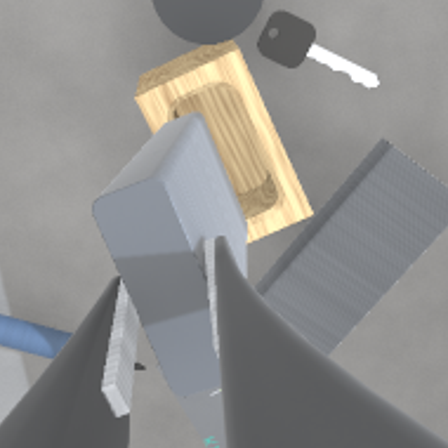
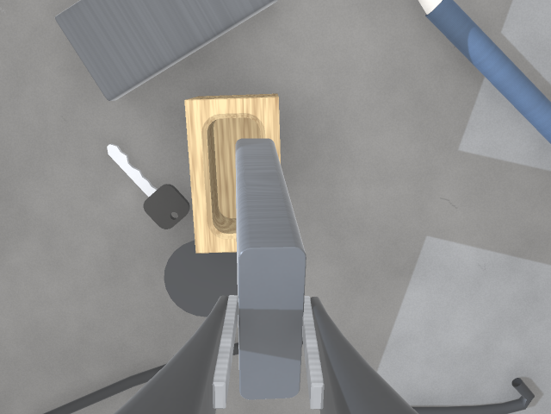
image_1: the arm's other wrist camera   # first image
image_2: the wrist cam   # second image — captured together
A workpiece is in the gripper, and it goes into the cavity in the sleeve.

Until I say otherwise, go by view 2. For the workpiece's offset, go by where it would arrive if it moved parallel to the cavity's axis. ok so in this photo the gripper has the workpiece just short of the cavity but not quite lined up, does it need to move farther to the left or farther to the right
farther to the left
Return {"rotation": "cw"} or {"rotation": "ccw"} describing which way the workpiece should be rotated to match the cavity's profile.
{"rotation": "ccw"}
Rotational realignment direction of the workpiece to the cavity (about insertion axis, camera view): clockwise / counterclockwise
counterclockwise
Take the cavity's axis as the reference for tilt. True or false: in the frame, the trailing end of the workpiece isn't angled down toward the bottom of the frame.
False
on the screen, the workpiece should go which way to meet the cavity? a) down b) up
b
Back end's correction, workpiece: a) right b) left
b
